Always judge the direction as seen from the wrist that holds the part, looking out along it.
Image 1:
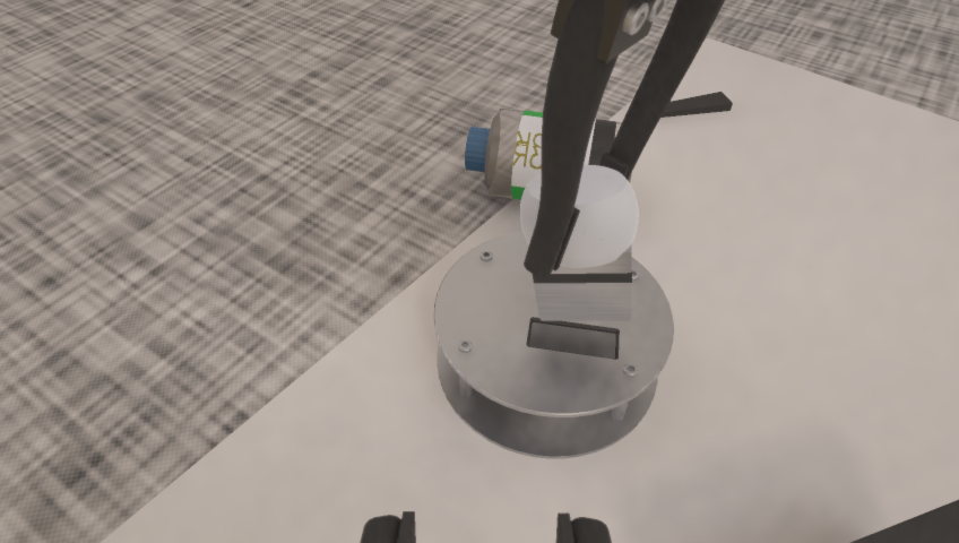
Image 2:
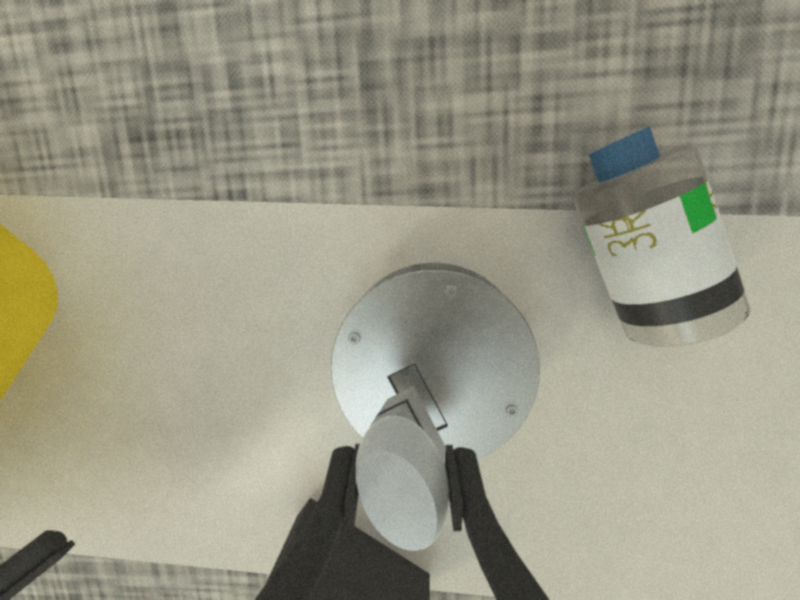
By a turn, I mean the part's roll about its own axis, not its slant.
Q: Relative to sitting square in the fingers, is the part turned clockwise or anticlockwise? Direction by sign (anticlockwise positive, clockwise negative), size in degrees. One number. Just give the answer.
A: 29

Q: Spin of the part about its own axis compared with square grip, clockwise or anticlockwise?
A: Anticlockwise

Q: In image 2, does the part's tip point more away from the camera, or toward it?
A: Away
